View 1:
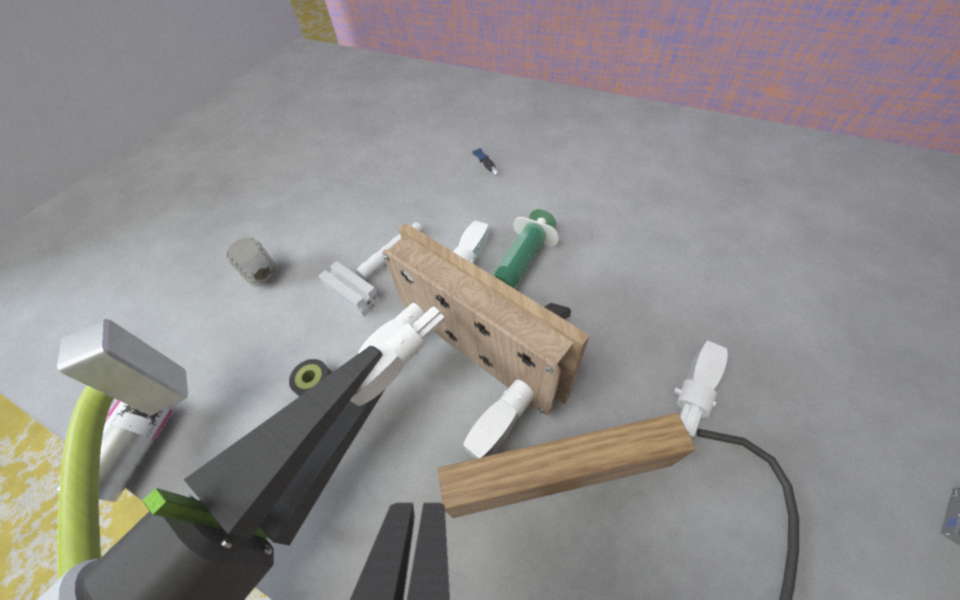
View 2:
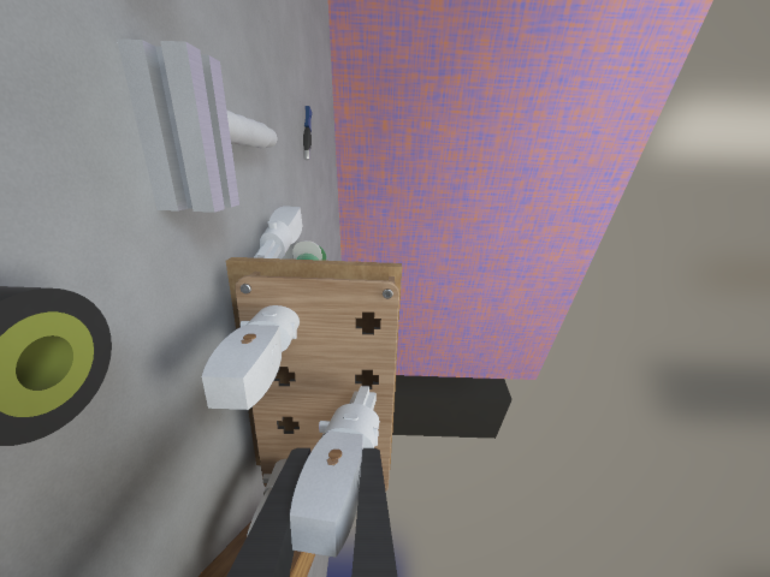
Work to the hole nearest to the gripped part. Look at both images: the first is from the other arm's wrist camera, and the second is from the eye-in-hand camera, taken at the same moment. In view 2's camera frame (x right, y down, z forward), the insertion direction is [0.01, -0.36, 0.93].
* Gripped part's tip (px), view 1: (439, 313)
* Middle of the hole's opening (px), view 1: (442, 301)
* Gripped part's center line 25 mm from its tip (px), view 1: (408, 341)
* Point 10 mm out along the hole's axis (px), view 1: (431, 312)
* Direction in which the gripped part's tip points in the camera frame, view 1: [0.72, -0.66, 0.22]
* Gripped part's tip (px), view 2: (365, 395)
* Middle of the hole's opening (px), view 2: (367, 379)
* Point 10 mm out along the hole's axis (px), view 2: (365, 392)
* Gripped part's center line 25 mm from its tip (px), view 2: (352, 428)
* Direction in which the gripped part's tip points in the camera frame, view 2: [0.15, -0.23, 0.96]
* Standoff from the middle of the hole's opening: 7 mm
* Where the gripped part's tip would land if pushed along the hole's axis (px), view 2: (366, 386)
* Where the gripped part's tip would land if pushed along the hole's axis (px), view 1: (447, 305)

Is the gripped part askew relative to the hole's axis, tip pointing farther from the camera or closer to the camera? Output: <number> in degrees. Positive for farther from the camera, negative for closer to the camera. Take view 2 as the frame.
7

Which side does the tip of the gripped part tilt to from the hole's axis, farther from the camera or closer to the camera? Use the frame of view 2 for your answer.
Farther

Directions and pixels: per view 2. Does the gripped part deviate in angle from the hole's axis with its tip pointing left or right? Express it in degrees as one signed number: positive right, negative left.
9

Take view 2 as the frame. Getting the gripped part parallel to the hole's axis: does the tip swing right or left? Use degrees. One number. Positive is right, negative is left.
-9

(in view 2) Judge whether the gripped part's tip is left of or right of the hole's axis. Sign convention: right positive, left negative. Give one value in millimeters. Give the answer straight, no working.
0

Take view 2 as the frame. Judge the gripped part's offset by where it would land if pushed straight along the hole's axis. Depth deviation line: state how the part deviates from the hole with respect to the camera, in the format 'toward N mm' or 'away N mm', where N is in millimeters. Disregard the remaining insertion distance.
away 4 mm

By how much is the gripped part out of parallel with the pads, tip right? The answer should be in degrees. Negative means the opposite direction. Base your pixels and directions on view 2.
8

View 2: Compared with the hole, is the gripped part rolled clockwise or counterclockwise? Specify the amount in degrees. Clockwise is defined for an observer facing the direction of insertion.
2 deg counterclockwise

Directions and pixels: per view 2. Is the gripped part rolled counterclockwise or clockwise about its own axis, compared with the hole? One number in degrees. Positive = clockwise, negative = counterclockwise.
-2
